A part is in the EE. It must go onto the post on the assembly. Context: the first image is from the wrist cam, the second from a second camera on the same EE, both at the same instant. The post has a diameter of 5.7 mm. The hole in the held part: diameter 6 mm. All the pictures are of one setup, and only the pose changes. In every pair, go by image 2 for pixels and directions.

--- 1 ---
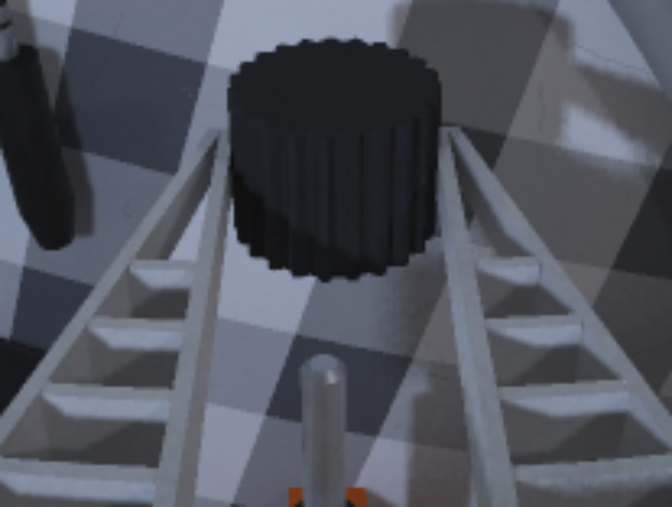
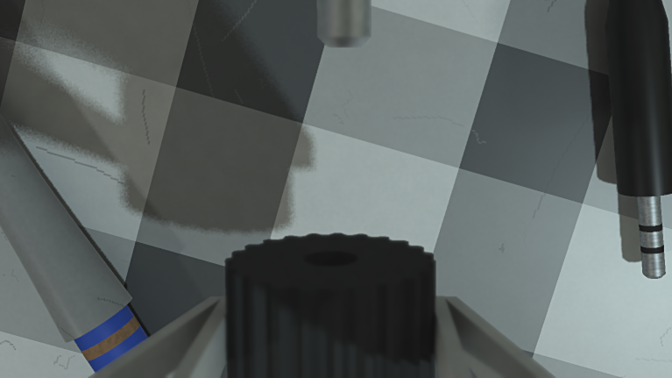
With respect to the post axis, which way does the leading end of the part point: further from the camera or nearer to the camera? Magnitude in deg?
0°
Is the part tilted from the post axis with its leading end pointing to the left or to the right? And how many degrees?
0°
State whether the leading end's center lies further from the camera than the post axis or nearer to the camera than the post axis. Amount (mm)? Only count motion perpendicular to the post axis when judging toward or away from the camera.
0.9 mm nearer
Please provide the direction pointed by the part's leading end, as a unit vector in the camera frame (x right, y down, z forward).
[0.00, -0.99, -0.12]

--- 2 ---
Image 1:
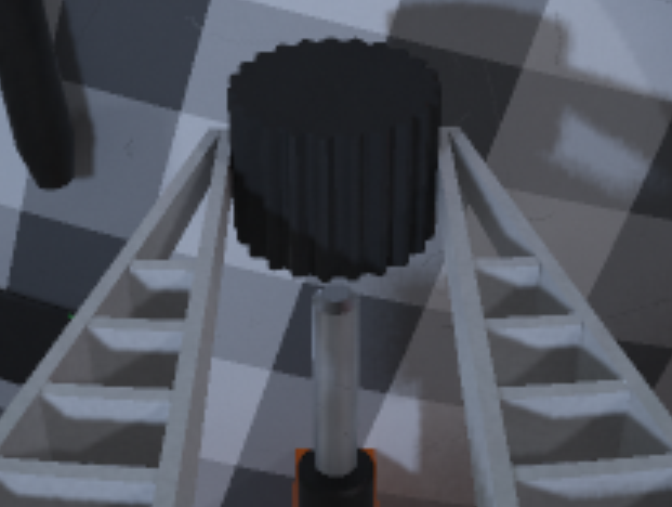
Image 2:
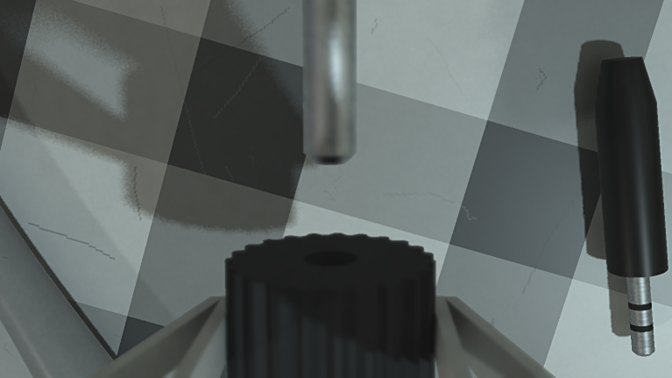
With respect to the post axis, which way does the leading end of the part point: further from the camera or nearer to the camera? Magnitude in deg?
0°
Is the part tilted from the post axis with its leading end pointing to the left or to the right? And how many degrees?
0°
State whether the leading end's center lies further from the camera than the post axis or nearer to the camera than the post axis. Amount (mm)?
0.0 mm
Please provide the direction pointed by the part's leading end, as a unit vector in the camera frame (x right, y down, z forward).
[0.00, -0.99, -0.12]

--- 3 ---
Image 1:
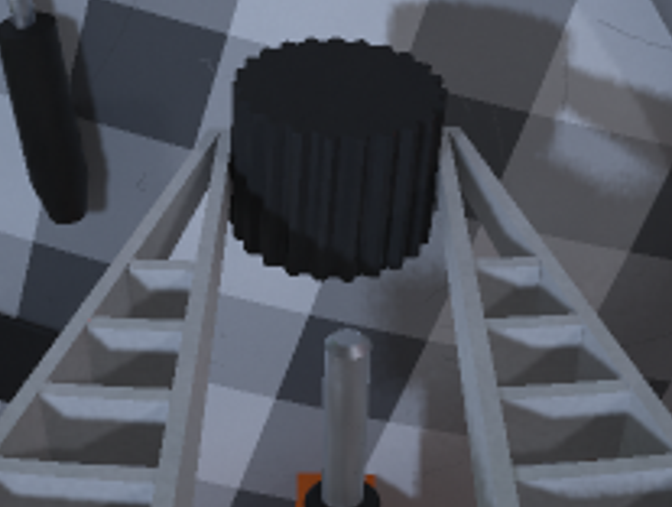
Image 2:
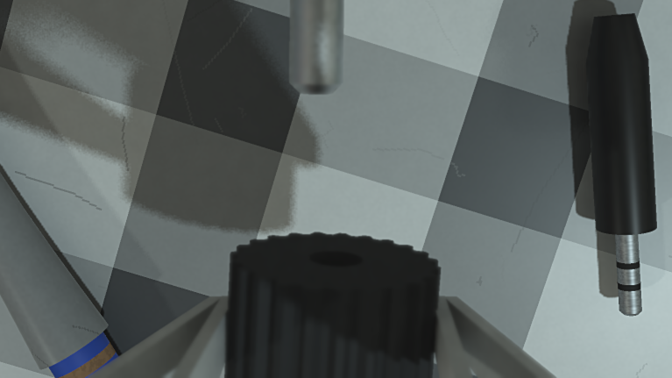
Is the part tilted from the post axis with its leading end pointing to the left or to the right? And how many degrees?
3° right
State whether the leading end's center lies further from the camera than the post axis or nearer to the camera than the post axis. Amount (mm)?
0.3 mm nearer
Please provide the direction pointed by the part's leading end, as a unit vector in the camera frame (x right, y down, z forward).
[0.07, -0.99, -0.12]

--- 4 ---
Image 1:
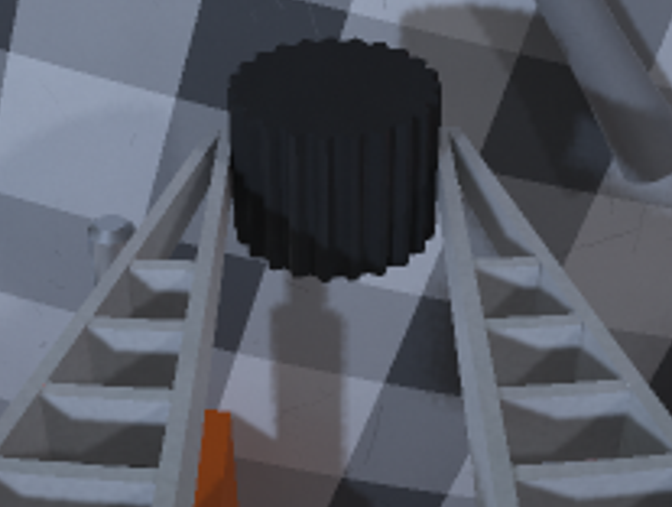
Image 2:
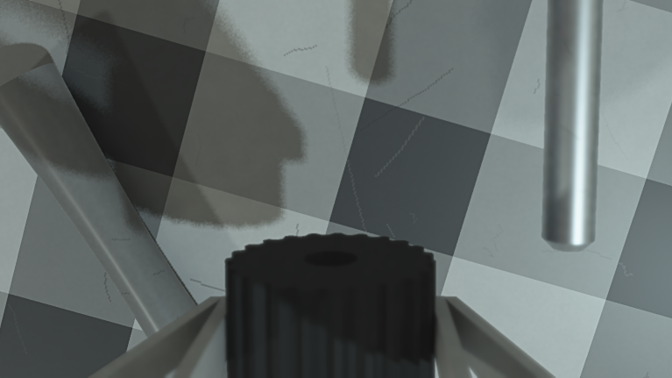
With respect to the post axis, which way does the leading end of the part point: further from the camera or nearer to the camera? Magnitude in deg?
0°
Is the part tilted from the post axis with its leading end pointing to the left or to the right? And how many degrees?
0°
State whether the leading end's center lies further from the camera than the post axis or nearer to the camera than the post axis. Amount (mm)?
3.2 mm nearer
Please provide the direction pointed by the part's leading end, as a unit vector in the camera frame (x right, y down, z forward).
[0.00, -0.99, -0.12]

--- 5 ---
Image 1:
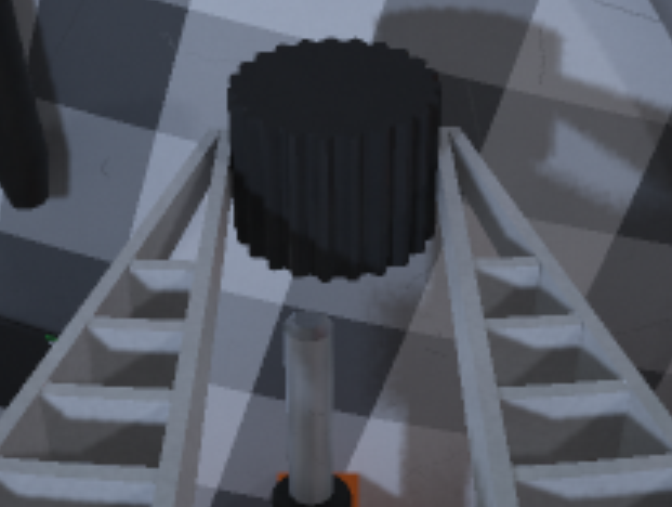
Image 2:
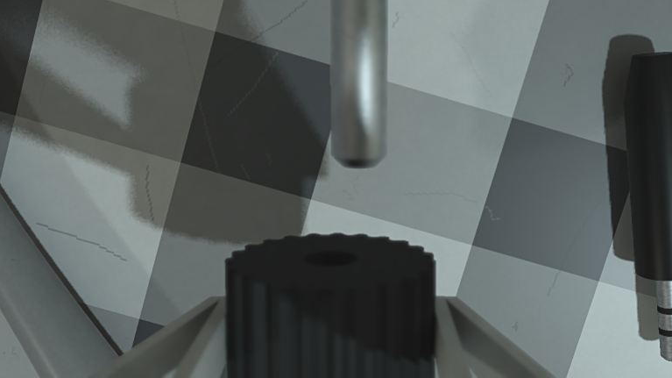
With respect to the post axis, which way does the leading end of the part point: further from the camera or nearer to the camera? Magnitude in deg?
1° further
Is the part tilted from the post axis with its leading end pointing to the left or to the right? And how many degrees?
0°
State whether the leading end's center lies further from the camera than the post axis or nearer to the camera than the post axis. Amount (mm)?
4.4 mm further
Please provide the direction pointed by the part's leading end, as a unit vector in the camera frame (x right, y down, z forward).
[0.00, -0.99, -0.12]

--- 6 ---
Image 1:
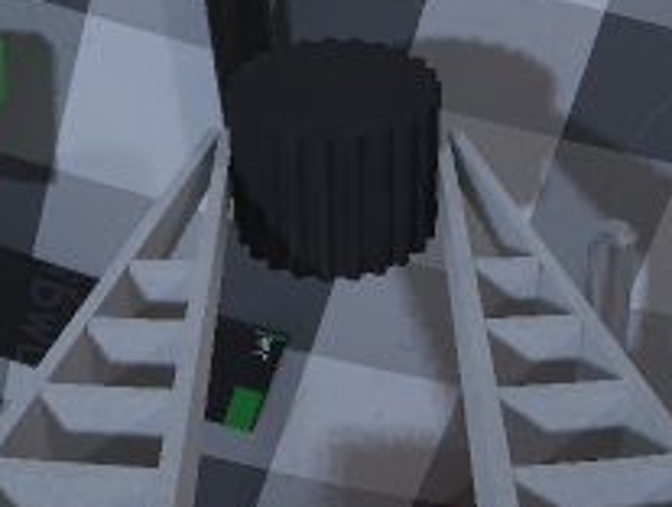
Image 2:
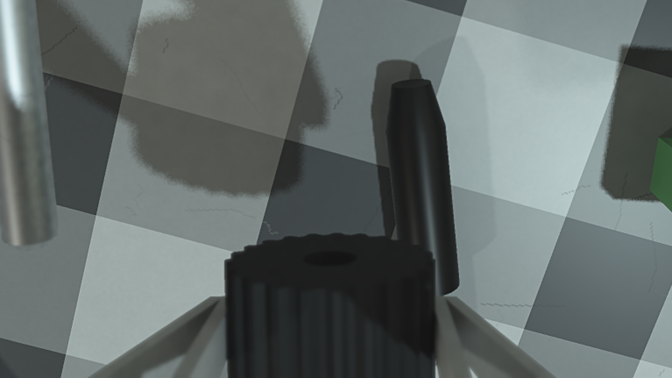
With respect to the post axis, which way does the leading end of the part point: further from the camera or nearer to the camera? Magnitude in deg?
8° further
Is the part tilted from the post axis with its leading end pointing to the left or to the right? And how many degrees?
1° right
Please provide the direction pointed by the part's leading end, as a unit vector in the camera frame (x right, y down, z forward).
[-0.01, -0.99, -0.12]
